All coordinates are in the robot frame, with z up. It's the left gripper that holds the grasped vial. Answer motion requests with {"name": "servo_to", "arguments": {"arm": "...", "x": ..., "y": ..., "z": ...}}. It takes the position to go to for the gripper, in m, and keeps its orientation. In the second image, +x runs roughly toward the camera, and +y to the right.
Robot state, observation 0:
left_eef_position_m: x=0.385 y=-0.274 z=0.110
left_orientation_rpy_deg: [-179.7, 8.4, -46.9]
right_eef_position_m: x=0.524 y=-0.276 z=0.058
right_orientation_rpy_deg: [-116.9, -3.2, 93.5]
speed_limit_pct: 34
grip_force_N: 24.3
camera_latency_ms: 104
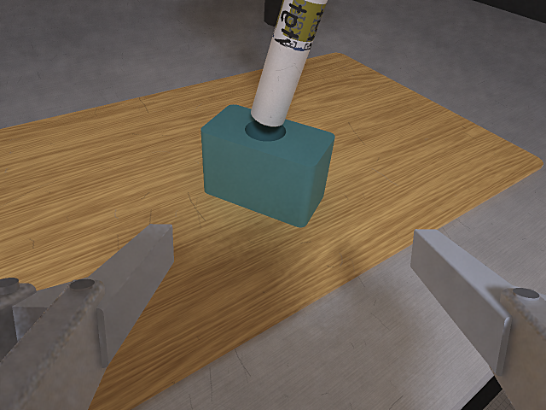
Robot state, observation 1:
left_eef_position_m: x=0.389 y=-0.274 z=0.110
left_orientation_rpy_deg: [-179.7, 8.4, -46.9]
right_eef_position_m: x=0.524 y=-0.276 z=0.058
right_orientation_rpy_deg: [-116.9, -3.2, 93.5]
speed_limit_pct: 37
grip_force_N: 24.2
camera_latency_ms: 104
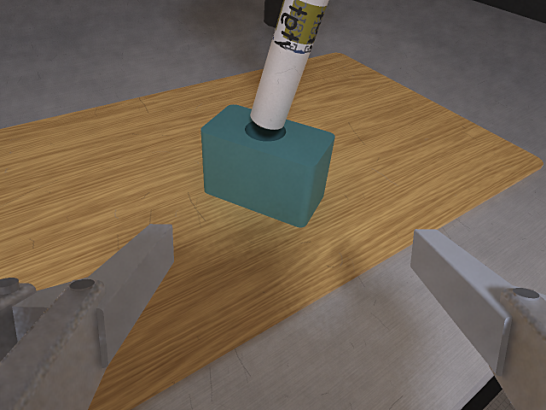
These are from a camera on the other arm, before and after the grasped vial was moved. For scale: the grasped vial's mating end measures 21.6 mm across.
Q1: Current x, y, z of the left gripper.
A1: x=0.389 y=-0.274 z=0.110

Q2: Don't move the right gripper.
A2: {"name": "servo_to", "arguments": {"arm": "right", "x": 0.524, "y": -0.276, "z": 0.058}}

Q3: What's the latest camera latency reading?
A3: 104 ms

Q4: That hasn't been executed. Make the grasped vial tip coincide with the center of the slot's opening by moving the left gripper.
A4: {"name": "servo_to", "arguments": {"arm": "left", "x": 0.392, "y": -0.274, "z": 0.105}}
